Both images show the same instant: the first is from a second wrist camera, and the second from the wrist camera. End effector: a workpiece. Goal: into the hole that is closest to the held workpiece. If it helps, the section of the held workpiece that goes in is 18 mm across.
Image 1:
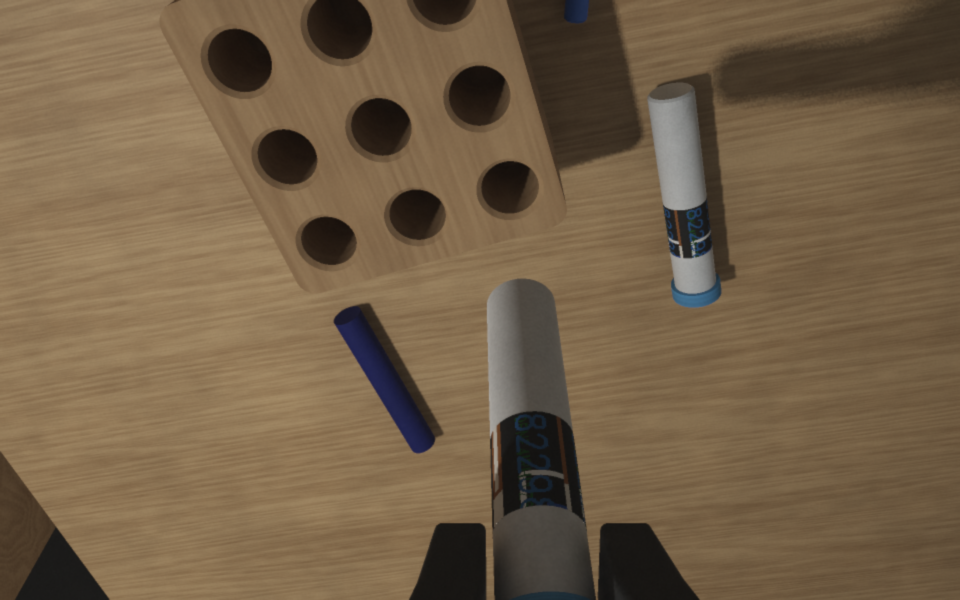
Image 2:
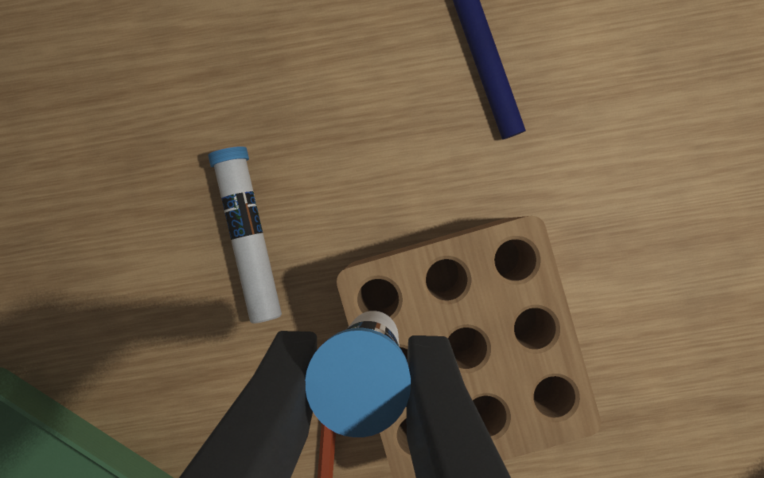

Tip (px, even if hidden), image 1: (520, 303)
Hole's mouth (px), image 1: (510, 190)
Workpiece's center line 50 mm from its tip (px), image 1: (532, 447)
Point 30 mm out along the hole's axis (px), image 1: (513, 231)
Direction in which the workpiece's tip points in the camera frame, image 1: [-0.01, -0.61, 0.79]
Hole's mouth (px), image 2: (378, 299)
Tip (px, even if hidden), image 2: (373, 335)
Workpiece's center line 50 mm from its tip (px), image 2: (367, 353)
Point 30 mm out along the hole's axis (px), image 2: (376, 307)
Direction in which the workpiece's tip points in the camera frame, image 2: [0.02, 0.05, 1.00]
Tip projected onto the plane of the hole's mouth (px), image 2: (377, 308)
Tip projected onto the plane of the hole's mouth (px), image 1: (510, 179)
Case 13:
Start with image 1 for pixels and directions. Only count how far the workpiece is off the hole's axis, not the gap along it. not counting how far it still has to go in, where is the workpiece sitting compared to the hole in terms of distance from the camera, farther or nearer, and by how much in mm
nearer, 4.0 mm
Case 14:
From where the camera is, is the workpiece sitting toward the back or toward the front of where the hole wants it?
front
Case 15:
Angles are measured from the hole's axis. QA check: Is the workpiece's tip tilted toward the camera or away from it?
The tip is tilted 4° toward the camera.
